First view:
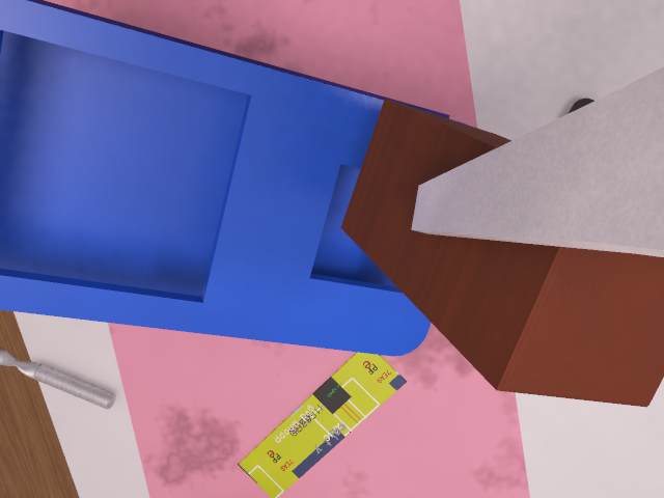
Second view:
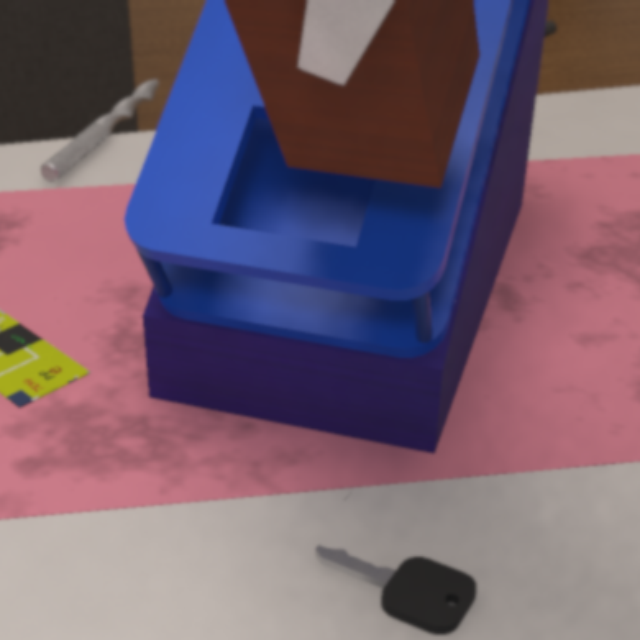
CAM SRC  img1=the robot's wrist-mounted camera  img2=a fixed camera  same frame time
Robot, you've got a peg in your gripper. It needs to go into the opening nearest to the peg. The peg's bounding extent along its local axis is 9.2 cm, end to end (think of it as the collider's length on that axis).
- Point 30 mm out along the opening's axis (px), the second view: [286, 105]
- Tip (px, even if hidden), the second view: [384, 113]
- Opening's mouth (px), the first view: [378, 232]
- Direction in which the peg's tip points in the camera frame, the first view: [-0.34, -0.37, 0.87]

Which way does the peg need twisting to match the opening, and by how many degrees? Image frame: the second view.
Counterclockwise, 2°

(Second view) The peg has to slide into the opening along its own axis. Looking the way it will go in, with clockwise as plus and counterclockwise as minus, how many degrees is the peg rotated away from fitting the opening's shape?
+2°
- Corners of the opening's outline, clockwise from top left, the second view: [252, 105], [392, 123], [355, 246], [210, 223]

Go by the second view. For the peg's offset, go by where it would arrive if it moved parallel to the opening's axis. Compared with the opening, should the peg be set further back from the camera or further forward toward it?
Further back

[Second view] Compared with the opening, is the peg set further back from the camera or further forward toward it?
Further forward
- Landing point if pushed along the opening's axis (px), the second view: [391, 173]

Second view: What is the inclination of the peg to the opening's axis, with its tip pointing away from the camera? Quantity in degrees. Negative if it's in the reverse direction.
1
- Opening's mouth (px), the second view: [302, 173]
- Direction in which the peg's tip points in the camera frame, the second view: [0.21, 0.40, 0.89]
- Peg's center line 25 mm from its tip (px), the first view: [456, 204]
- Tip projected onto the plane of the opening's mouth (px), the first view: [387, 163]

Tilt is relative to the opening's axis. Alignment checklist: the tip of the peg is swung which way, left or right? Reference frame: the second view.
right

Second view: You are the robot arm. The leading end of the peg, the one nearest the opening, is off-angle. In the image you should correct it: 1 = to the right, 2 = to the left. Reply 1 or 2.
2
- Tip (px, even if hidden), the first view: [418, 179]
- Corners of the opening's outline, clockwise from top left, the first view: [340, 164], [446, 188], [413, 294], [309, 278]

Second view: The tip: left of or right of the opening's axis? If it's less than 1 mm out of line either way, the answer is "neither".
Right
